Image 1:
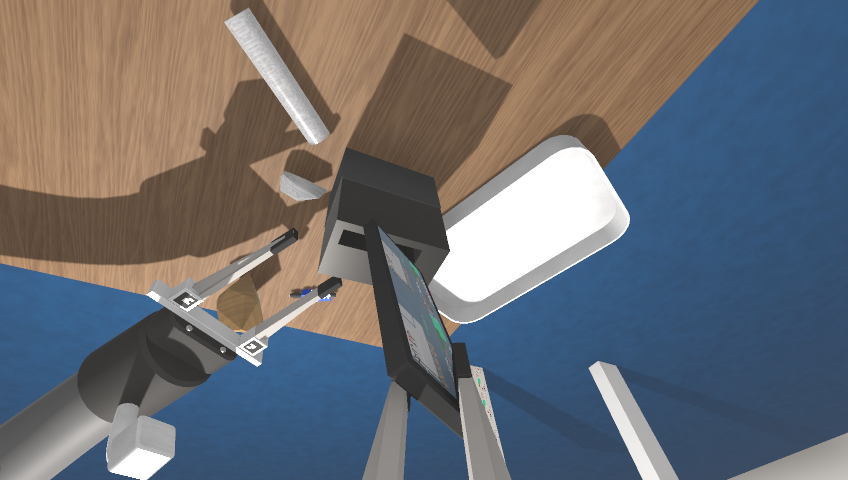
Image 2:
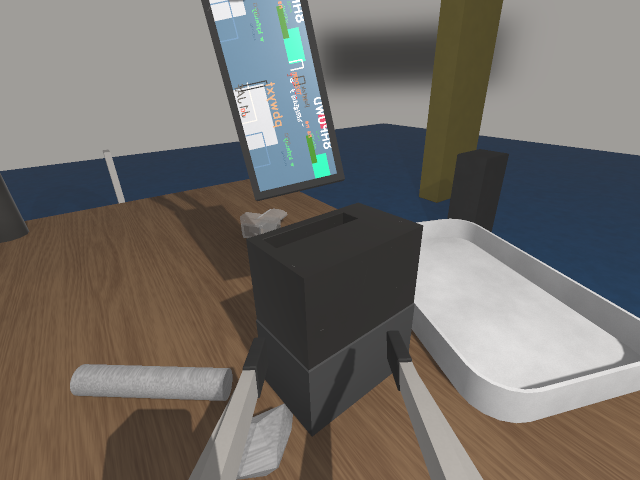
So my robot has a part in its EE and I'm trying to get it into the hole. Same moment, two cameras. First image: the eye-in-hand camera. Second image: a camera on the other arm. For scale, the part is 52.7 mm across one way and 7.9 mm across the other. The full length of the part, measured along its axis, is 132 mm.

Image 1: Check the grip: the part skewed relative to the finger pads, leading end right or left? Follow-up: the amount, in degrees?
left, 11°
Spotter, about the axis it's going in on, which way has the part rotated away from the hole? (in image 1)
Clockwise
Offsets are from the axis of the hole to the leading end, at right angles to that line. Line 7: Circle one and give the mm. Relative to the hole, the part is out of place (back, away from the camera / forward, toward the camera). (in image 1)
Forward, toward the camera, 13 mm
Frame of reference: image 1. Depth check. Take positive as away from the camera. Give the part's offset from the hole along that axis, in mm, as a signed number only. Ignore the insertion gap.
-13
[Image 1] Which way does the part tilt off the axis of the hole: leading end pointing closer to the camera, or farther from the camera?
farther
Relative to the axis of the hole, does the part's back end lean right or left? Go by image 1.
right
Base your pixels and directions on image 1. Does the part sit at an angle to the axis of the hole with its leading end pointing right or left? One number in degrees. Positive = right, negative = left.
-6
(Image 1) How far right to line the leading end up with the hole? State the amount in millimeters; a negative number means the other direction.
-8
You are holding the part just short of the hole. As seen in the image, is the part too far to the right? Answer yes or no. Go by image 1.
Yes
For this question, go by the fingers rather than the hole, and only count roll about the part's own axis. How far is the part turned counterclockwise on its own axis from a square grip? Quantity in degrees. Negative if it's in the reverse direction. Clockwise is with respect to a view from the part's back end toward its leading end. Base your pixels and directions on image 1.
+33
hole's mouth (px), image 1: x=381, y=247
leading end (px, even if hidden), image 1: x=393, y=250
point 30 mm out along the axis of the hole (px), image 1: x=381, y=277
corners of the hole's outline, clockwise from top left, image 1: x=343, y=229, x=422, y=250, x=414, y=263, x=338, y=243
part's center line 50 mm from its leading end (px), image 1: x=406, y=288
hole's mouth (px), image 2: x=313, y=228
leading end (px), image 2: x=300, y=190
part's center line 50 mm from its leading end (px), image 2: x=279, y=101
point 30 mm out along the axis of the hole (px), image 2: x=311, y=176
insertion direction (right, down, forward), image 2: [0.02, 0.90, 0.44]
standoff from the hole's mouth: 18 mm
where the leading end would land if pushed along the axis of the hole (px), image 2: x=302, y=219
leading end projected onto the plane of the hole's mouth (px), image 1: x=392, y=232
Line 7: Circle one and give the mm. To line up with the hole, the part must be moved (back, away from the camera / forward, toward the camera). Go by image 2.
Forward, toward the camera, 14 mm
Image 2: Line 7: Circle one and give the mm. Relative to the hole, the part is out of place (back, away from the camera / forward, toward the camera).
Back, away from the camera, 14 mm
